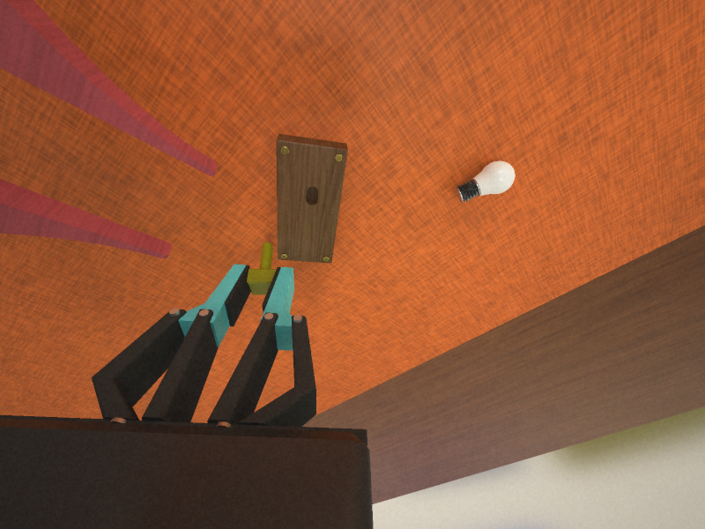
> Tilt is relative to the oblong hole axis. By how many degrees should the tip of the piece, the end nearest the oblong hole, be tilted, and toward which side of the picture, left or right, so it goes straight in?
4° to the right
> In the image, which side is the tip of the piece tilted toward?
Left
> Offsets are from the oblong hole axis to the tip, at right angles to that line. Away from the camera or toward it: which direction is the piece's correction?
Toward the camera.
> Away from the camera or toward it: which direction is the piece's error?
Away from the camera.
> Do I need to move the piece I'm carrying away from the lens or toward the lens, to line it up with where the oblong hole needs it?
I need to move it toward the lens.
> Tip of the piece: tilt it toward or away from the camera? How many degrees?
Away, 17°
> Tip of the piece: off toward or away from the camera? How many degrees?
Toward, 17°
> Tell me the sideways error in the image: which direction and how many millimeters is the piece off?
Left, 24.9 mm
